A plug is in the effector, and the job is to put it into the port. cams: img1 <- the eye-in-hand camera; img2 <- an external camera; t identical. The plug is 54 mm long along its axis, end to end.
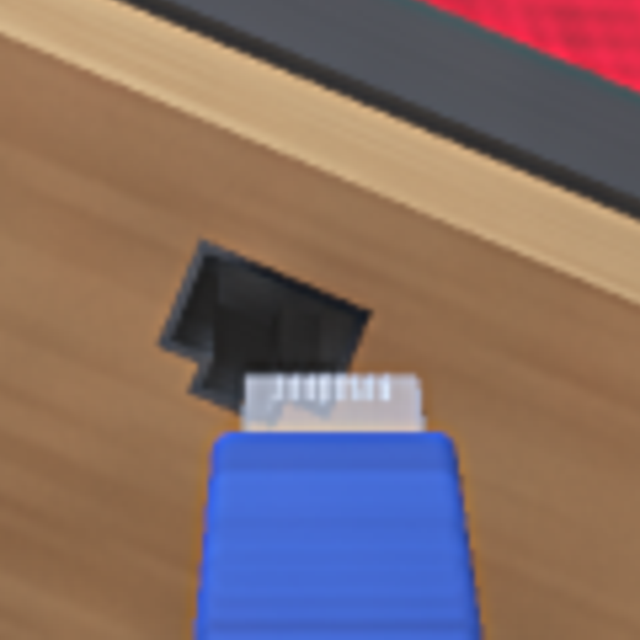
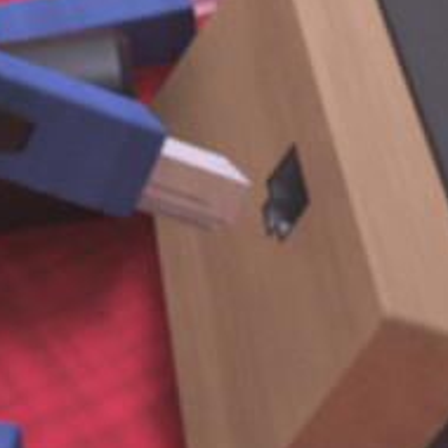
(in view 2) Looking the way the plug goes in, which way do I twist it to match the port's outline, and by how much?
Clockwise, 24°

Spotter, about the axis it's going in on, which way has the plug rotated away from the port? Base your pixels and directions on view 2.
Counterclockwise

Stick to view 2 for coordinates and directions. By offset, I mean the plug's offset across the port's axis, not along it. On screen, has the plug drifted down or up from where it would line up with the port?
Down

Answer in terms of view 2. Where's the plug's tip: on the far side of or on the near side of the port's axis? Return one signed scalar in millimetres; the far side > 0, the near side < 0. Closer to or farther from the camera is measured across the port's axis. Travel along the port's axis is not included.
-4.3

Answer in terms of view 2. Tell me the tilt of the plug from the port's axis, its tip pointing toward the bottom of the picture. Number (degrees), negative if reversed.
1
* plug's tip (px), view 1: [333, 424]
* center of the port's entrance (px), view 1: [264, 328]
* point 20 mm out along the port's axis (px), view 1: [260, 464]
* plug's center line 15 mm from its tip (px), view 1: [335, 536]
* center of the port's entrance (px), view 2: [287, 191]
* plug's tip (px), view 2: [229, 193]
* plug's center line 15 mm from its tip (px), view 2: [136, 160]
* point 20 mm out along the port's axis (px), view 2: [168, 152]
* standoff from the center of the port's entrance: 10.9 mm
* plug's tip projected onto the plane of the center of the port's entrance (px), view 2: [294, 214]
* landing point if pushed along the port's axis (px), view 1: [330, 353]
